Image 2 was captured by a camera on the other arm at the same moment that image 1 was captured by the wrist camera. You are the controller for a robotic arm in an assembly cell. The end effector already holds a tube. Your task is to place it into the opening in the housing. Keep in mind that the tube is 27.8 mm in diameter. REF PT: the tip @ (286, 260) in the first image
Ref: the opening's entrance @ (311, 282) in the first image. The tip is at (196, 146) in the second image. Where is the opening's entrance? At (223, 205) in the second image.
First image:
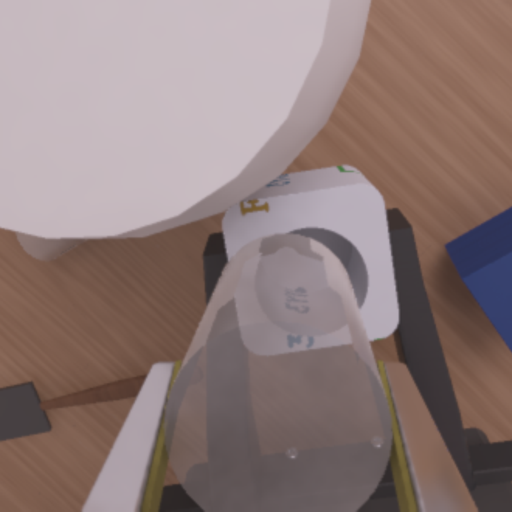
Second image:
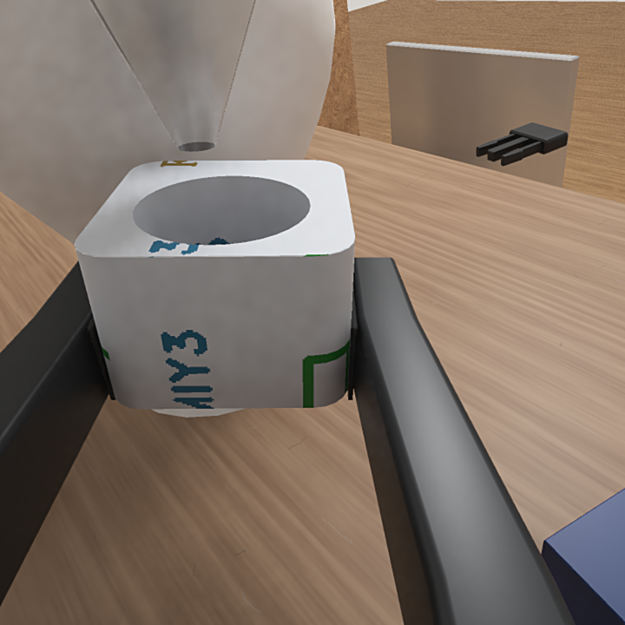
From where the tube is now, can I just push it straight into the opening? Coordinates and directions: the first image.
No. Tilt the tube's tail end 2° further from the camera, pivoting on its tip. Move the tube 6 mm to the right and 10 mm further from the camera. Then guide it straight in.
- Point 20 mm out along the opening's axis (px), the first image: (317, 317)
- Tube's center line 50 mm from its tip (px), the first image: (280, 367)
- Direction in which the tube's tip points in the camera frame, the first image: [0.03, -0.07, 1.00]
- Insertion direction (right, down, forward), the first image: [0.00, -0.11, 0.99]
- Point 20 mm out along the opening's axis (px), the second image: (211, 86)
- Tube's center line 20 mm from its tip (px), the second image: (179, 24)
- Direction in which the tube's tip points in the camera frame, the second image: [0.03, 0.86, 0.52]
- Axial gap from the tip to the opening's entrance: 8 mm
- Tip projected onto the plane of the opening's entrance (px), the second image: (201, 185)
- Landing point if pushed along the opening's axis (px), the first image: (286, 250)

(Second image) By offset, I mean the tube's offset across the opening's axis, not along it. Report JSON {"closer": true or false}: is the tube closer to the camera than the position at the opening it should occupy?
{"closer": false}

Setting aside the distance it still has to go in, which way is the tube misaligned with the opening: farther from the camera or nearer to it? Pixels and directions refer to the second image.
Farther
